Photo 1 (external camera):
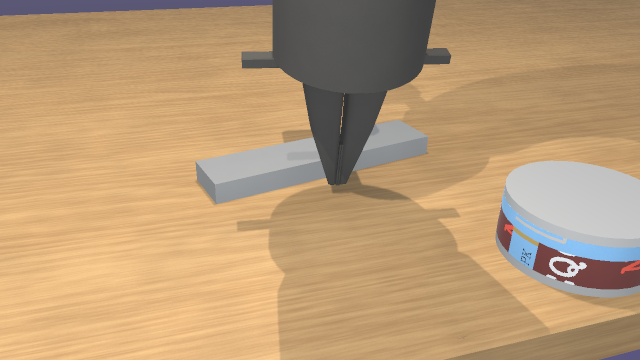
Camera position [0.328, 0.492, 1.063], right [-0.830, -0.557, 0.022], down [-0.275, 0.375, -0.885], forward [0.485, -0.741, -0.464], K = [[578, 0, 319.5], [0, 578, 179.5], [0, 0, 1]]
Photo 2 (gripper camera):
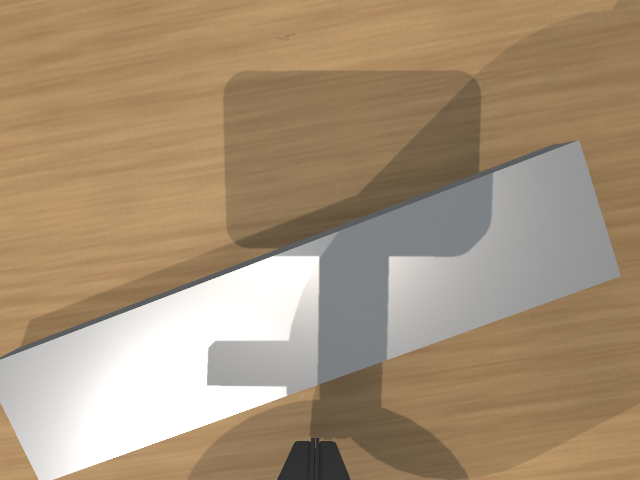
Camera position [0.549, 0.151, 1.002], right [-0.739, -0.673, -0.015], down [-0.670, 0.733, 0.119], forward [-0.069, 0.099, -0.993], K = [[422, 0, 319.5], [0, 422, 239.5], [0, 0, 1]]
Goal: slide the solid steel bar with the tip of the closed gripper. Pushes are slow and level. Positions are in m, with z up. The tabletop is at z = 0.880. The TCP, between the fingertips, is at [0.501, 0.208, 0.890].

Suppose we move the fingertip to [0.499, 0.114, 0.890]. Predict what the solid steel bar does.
It slides, and turns counterclockwise by about 15° (seen from above).

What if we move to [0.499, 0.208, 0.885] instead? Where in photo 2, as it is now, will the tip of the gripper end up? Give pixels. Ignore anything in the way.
[320, 450]

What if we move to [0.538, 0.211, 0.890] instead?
[211, 379]

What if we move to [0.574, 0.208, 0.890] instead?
[118, 286]
